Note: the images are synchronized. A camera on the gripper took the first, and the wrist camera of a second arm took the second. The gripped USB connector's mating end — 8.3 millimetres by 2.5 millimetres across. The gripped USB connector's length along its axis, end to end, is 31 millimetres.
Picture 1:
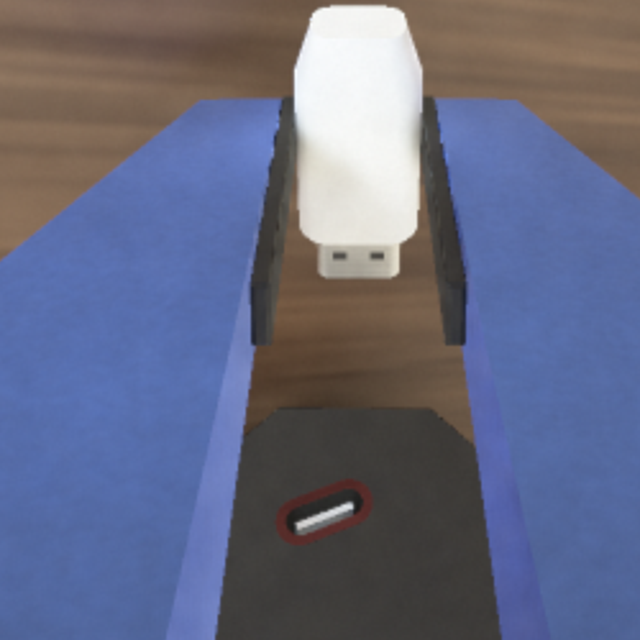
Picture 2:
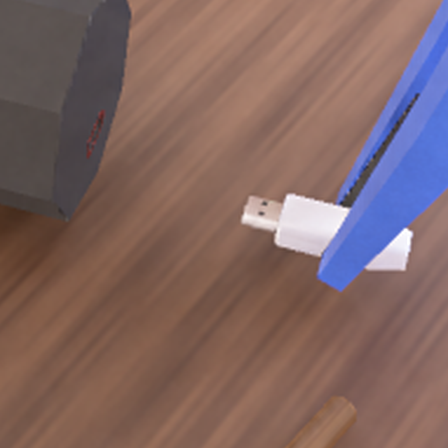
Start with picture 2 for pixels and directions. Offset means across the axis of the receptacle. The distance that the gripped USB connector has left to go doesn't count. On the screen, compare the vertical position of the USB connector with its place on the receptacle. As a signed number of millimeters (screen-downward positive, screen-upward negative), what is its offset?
+7.2 mm
